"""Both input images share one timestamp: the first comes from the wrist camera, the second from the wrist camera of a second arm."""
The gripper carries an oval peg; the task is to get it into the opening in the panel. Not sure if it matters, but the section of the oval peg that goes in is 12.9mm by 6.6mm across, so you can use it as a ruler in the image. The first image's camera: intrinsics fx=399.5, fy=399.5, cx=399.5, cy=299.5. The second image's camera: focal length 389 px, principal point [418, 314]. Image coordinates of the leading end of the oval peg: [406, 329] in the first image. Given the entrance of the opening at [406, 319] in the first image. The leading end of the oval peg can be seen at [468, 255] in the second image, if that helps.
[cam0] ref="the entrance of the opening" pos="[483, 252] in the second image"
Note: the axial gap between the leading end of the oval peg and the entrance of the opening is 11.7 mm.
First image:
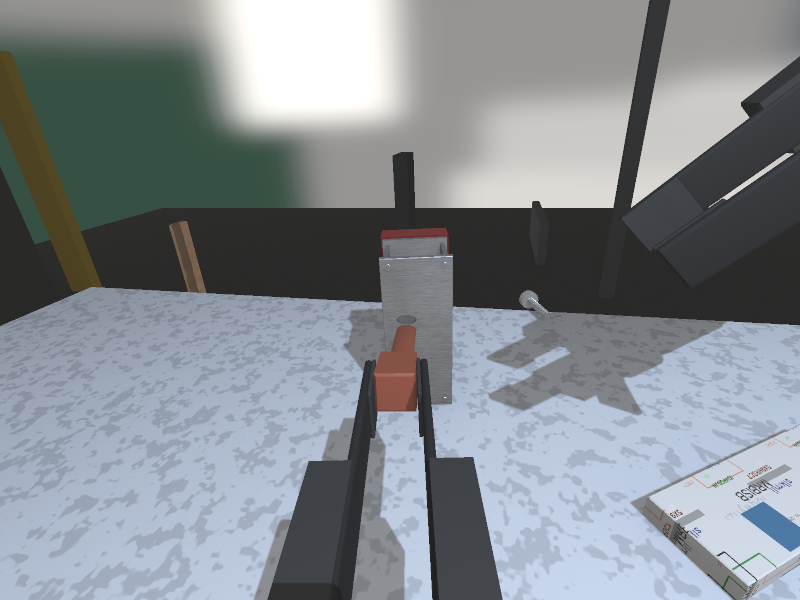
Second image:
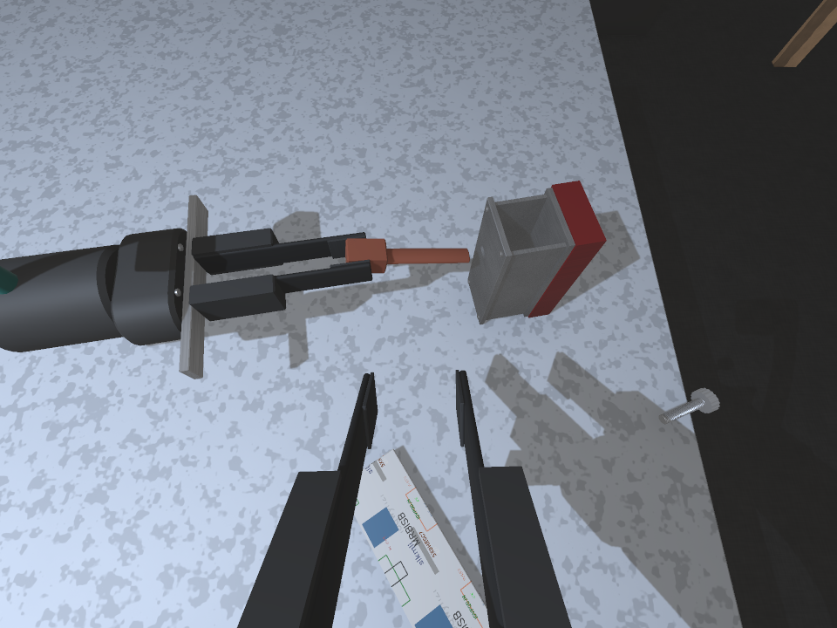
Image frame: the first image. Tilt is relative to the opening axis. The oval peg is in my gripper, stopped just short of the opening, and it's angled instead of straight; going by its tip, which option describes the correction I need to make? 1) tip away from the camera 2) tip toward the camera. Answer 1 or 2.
2
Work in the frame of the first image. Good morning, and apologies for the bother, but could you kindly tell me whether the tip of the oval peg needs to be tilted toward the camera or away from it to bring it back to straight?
Toward
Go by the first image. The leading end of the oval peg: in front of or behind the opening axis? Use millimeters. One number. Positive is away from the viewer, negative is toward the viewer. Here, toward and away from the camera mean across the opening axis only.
+1.0
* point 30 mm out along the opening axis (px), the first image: [406, 342]
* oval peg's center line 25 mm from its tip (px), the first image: [404, 342]
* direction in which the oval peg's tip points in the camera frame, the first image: [0.07, -0.23, 0.97]
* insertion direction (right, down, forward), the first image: [0.01, -0.42, 0.91]
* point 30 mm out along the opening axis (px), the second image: [444, 258]
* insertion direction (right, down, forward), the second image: [0.98, -0.17, 0.07]
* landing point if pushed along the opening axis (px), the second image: [482, 253]
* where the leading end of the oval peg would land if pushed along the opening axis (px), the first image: [406, 321]
